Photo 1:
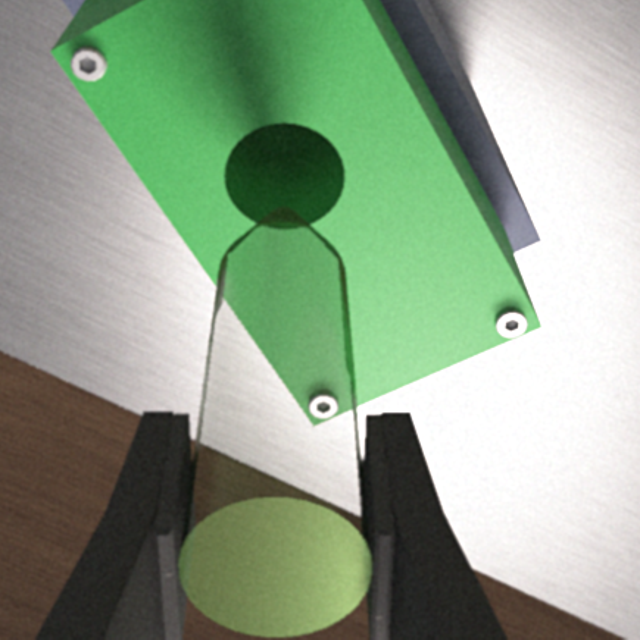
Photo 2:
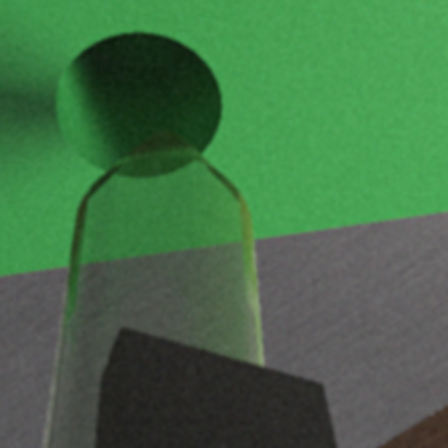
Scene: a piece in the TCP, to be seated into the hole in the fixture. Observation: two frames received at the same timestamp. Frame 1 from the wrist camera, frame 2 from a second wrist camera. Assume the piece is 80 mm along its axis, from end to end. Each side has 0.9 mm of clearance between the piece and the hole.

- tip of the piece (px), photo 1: x=283, y=219
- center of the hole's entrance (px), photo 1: x=284, y=177
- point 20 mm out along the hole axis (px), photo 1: x=283, y=229
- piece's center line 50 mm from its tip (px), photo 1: x=279, y=396
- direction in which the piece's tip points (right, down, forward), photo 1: [0.00, -0.38, 0.92]
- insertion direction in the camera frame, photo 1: [0.00, -0.38, 0.92]
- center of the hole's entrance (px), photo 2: x=139, y=106
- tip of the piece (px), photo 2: x=165, y=148
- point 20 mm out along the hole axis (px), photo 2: x=134, y=180
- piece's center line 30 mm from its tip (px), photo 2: x=162, y=278
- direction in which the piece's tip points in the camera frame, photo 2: [0.00, -0.38, 0.92]
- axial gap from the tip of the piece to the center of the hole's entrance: 0.90 cm
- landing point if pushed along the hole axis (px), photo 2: x=166, y=116
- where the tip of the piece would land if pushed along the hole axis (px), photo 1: x=283, y=196

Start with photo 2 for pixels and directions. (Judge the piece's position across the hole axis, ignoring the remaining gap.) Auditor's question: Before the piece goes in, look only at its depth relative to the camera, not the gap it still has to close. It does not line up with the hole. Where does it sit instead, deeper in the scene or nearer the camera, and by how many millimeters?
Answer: Deeper in the scene, 1.4 mm
